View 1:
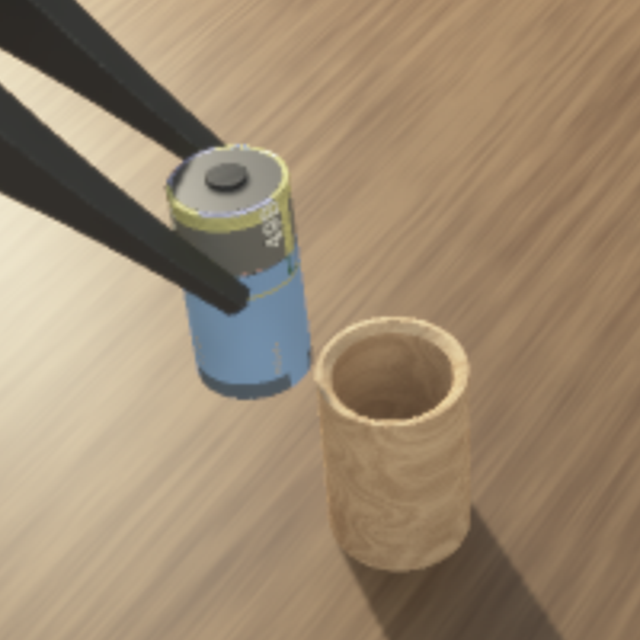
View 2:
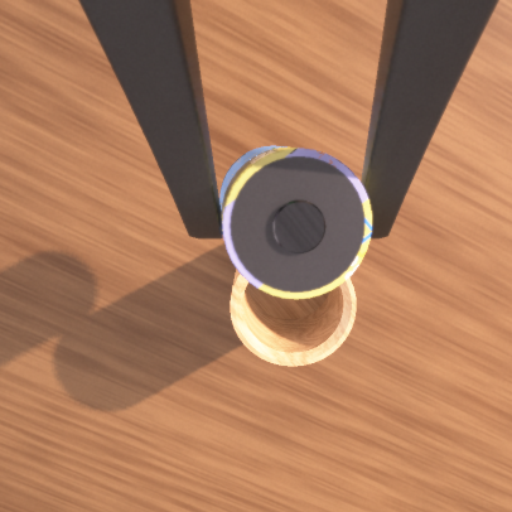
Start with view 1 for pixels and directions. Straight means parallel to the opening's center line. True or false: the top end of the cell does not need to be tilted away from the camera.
True
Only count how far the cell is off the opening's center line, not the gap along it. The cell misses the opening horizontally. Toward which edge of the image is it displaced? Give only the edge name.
left
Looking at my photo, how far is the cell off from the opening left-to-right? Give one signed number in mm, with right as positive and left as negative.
-30.4 mm
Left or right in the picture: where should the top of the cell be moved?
Right
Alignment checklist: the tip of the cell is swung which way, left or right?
right
